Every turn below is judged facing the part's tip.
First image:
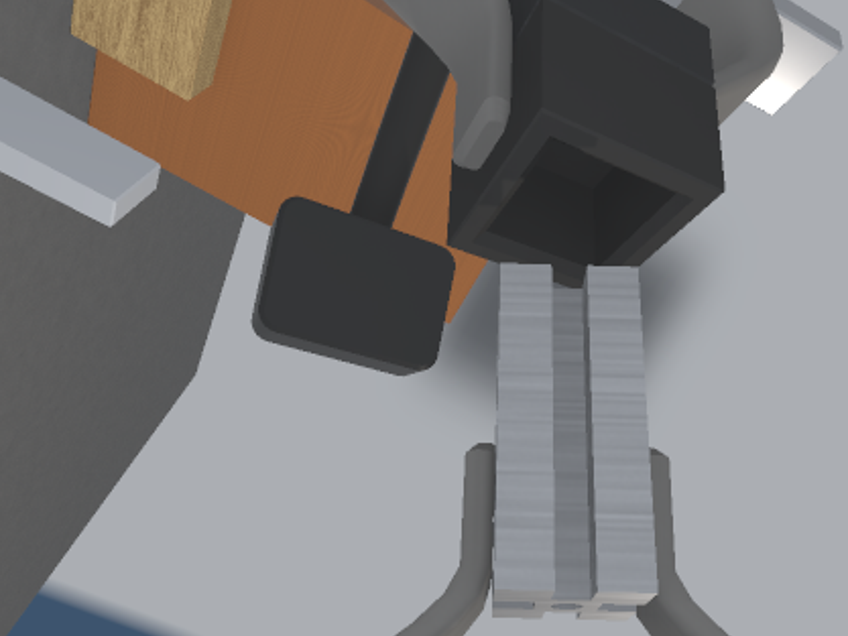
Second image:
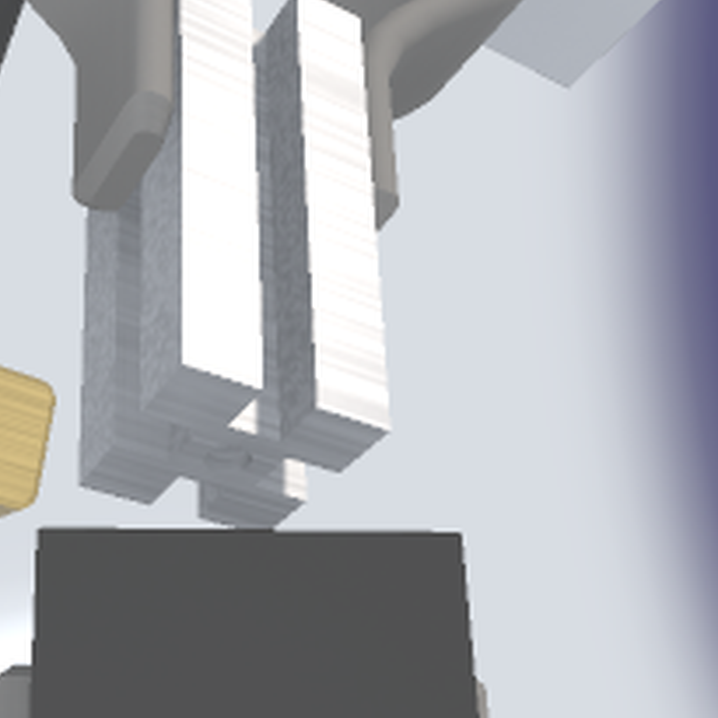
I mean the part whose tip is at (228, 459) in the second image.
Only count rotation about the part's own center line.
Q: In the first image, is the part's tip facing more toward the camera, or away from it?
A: away
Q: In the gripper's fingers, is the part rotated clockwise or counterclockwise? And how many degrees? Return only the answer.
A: 1 degree counterclockwise
